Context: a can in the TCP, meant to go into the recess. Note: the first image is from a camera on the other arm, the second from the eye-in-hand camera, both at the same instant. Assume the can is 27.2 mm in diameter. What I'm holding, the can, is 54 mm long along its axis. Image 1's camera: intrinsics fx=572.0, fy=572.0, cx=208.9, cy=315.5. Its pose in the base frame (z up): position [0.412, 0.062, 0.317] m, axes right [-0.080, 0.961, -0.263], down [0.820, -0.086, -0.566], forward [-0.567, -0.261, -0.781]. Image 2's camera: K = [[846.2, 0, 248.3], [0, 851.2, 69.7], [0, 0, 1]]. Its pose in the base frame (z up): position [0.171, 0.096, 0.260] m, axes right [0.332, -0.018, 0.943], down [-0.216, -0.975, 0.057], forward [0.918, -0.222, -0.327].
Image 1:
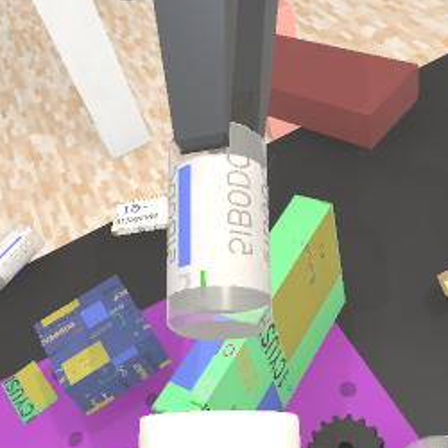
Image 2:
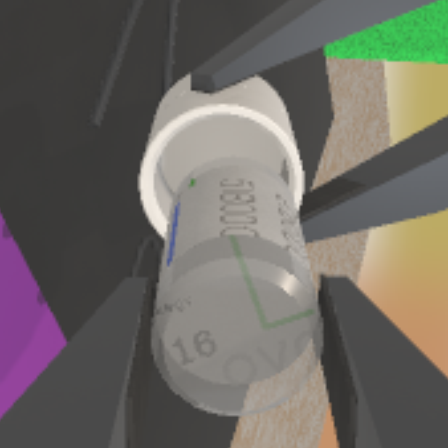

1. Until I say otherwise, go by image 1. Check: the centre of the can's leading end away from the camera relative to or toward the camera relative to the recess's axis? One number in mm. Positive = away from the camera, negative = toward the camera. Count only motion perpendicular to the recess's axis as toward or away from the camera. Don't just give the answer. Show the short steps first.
Image 1: leading end at [219, 331], recess at [218, 417]
Image 2: leading end at [233, 213], recess at [221, 185]
Let g be the gap along the axis, d the offset away from image 1's camera, and s the offset to the right in image 1
s ≈ 0.7 mm
In image 1 it looks 21.8 mm out along the axis: 1.0 g - 0.07 d = 21.8
In image 2 it looks 2.5 mm across the axis (right is positive): -0.96 d - 0.28 s = 2.5
Solving: g = 21.6 mm, d = -2.8 mm
Answer: -2.8
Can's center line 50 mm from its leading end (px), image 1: [217, 155]
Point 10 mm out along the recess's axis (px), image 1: [217, 378]
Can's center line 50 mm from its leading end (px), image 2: [237, 333]
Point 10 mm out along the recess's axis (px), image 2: [221, 200]
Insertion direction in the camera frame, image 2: [-0.03, -0.22, 0.98]
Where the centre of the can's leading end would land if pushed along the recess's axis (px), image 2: [232, 179]
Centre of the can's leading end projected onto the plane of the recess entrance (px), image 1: [221, 416]
